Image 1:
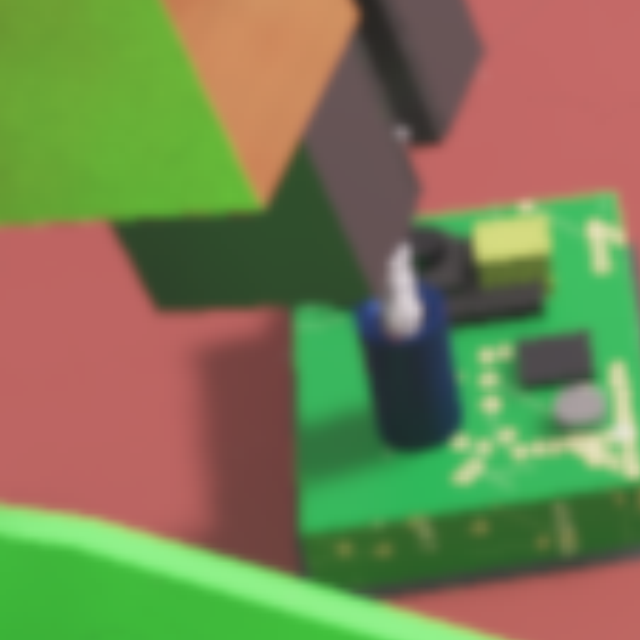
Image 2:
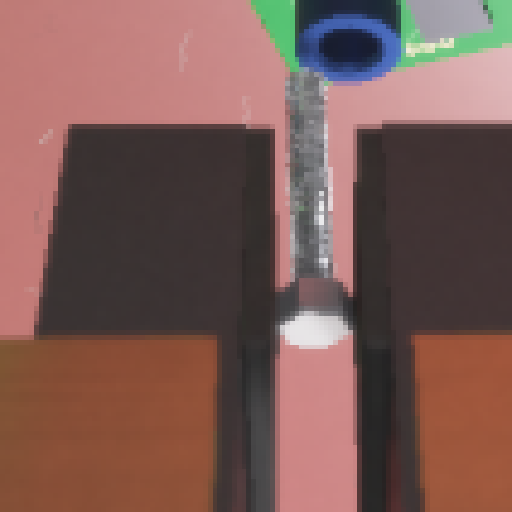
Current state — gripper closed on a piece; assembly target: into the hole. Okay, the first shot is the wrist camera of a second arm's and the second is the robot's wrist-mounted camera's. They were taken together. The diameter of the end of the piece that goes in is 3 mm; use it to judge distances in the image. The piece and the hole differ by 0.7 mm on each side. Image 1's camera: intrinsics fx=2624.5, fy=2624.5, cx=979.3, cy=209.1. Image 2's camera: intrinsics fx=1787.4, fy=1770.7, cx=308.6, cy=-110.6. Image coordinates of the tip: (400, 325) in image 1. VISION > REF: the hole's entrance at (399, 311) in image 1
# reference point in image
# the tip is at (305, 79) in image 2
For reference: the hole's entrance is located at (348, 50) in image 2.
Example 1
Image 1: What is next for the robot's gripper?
Move the piece 3.4 mm away from the camera. Then push it straight in.

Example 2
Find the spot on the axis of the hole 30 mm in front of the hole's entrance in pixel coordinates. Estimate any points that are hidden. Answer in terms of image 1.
(345, 33)

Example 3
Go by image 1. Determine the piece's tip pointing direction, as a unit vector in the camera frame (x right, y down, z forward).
[-0.03, 0.76, 0.65]

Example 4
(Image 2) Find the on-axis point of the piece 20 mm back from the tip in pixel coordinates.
(314, 321)

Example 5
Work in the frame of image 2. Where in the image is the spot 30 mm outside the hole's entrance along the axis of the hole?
(358, 427)

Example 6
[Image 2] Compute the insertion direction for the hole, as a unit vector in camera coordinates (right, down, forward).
[0.00, -0.72, 0.70]

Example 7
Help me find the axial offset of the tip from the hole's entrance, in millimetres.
1.6 mm

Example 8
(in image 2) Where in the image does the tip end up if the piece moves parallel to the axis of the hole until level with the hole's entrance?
(305, 61)

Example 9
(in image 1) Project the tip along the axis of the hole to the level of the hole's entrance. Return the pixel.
(403, 339)
